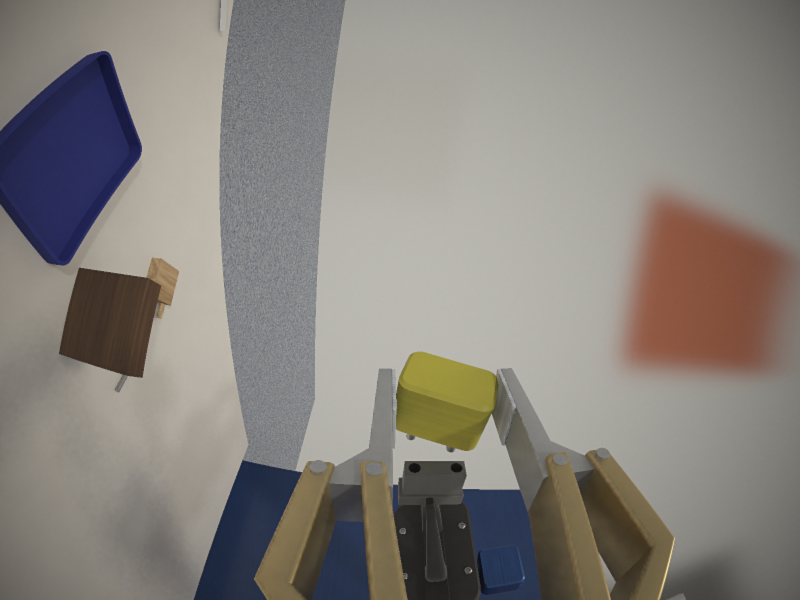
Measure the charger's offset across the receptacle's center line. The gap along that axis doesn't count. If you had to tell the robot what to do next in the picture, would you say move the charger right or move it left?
I'd say move it right.

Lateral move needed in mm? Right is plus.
4.7 mm

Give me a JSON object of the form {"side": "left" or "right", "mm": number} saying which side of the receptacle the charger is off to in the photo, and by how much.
{"side": "left", "mm": 4.7}

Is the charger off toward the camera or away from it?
away

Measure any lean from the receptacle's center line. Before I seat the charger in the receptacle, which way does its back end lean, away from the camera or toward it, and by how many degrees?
Toward the camera, by 4 degrees.

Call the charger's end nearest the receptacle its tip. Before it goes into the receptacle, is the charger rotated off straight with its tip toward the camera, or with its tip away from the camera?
It's rotated with its tip away from the camera.

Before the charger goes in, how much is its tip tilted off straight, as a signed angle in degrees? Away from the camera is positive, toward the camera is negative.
+4°

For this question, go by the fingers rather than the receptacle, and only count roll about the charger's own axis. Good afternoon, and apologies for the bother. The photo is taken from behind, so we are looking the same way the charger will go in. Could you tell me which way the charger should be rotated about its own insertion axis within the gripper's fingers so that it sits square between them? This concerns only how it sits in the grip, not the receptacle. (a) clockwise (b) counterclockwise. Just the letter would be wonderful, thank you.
b

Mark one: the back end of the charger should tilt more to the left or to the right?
left

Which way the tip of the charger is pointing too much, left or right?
It points too much to the left.

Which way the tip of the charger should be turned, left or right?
It should be turned to the right.

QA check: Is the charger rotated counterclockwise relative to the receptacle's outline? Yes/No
No
